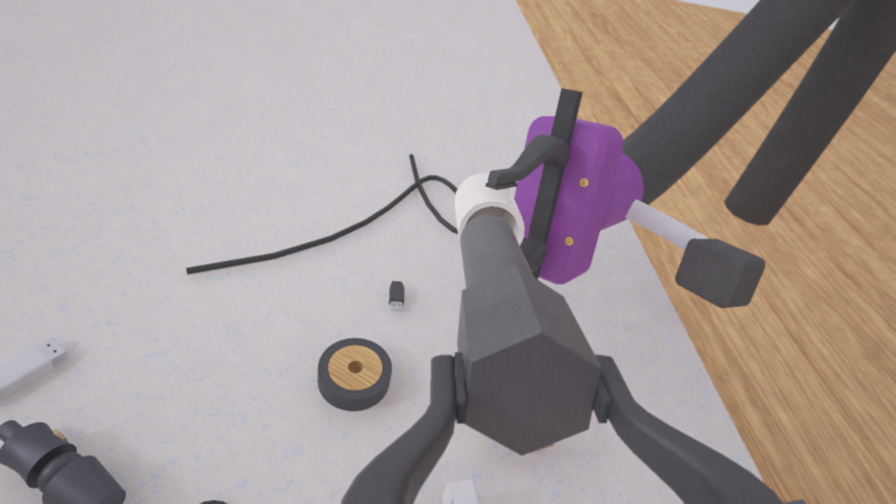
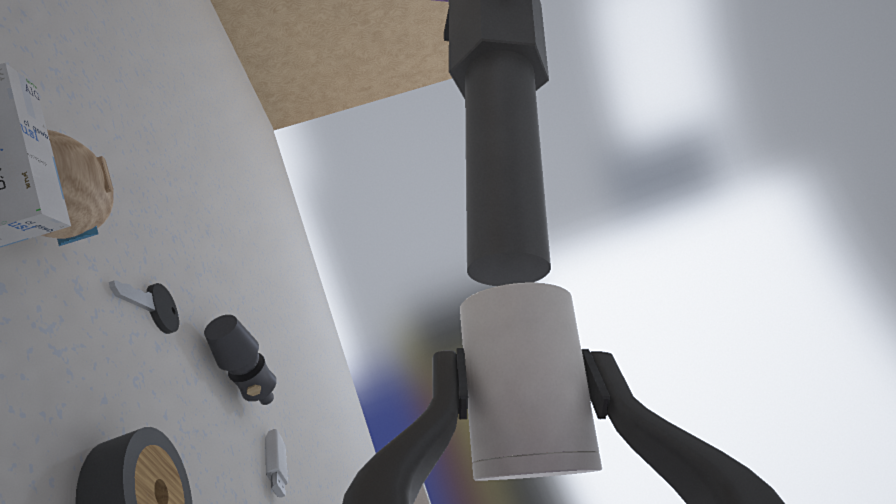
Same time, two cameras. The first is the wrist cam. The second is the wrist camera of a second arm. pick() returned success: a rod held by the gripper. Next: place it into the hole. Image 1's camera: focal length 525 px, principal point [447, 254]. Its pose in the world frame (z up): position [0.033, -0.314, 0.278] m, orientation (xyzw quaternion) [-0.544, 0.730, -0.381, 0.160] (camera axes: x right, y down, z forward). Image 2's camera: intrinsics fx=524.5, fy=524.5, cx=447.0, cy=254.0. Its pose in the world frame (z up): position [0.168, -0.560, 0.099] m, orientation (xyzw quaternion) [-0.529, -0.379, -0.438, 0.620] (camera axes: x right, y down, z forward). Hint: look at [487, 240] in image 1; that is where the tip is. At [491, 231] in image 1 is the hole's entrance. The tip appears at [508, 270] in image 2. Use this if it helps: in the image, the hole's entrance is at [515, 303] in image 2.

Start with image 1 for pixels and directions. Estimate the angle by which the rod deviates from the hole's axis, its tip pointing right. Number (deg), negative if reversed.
-1

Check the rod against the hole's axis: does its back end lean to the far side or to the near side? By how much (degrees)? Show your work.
Tip at [487, 240]
50 mm back along its center line: [500, 288]
If it were straight, that would be at [500, 298]
The difference has a component of 9.3 px to the near side
At about 2.54 px/mm, that's 9.3 / 2.54 = 3.7 mm
Its back end leans asin(3.7 / 50) = 4° that way, so its tip points to the far side
Final answer: Near side, 4 degrees

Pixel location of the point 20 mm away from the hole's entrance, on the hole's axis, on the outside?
[496, 250]

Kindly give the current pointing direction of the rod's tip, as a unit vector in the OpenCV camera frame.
[-0.02, -0.35, 0.94]

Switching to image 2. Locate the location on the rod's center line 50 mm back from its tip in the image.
[501, 129]

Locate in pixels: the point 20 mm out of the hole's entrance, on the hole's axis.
[506, 236]

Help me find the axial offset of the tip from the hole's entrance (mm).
10.7 mm

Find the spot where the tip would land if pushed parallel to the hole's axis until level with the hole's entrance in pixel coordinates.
[513, 306]

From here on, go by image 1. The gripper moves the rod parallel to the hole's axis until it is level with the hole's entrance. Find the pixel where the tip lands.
[485, 231]

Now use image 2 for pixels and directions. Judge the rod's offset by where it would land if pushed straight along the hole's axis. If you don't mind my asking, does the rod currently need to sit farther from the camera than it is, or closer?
closer

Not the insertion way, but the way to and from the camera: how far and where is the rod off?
2.7 mm too far from the camera

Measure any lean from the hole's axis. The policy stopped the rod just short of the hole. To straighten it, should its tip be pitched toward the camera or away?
Its tip should be pitched away from the camera.

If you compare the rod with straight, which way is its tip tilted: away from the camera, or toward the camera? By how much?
Toward the camera, 2 degrees
